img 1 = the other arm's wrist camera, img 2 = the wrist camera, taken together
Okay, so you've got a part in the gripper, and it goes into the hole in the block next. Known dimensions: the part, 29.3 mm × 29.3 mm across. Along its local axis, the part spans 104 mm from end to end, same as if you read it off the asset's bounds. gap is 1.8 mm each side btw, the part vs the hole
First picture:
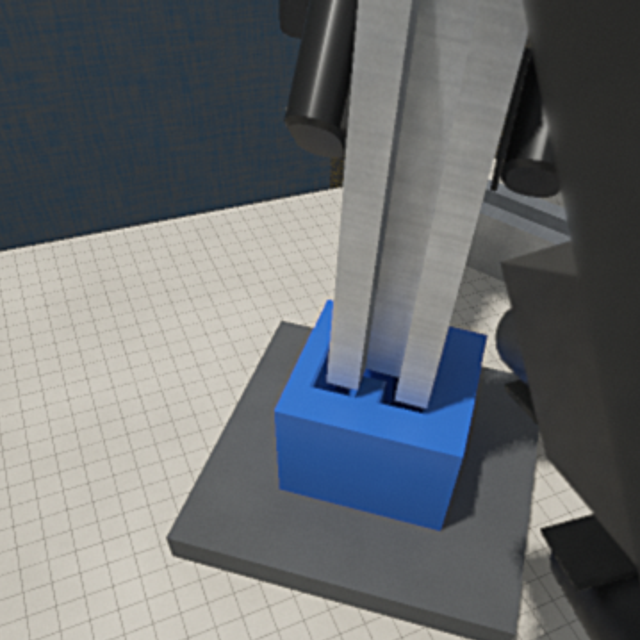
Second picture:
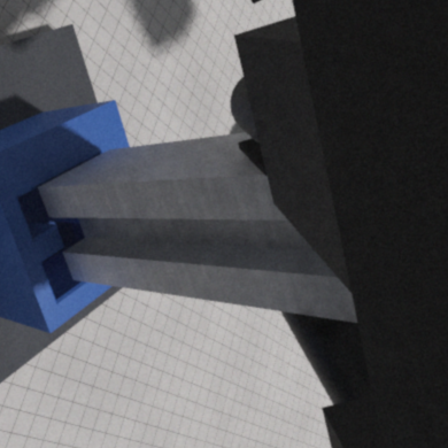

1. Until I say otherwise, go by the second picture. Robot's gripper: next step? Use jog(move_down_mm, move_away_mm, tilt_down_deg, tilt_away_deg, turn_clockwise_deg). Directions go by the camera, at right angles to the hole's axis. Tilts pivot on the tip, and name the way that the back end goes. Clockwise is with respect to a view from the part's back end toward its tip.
jog(3.9, -1.3, 2, 1, 0)

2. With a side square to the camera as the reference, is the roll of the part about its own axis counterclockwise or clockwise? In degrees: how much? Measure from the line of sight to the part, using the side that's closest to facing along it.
Counterclockwise, 26°

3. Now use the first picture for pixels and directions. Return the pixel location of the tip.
(388, 360)

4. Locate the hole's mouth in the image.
(380, 360)

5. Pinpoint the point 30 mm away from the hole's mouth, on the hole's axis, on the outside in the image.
(389, 281)

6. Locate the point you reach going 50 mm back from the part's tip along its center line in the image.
(415, 211)

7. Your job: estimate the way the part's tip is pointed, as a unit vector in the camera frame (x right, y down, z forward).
[-0.10, 0.63, 0.77]

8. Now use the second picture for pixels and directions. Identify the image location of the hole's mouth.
(80, 224)

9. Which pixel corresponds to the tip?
(92, 212)

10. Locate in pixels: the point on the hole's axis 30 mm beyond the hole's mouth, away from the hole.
(152, 230)

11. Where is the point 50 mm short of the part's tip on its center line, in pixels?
(229, 212)

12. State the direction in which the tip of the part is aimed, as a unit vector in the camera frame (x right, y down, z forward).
[-0.67, 0.03, 0.74]

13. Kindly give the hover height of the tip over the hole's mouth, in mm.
3.7 mm

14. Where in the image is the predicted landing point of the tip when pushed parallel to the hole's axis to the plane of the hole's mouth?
(84, 212)

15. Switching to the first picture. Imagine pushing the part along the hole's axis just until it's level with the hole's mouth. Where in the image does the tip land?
(387, 369)
